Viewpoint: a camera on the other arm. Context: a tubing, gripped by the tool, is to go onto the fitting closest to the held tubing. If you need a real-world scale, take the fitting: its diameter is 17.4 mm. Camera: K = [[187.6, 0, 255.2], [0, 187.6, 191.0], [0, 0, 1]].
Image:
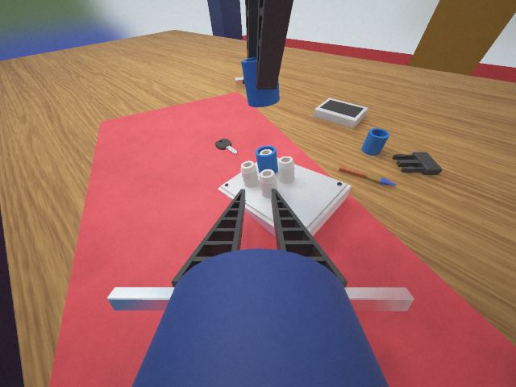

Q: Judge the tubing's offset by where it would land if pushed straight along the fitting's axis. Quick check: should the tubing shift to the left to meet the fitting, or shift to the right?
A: It should shift to the left.
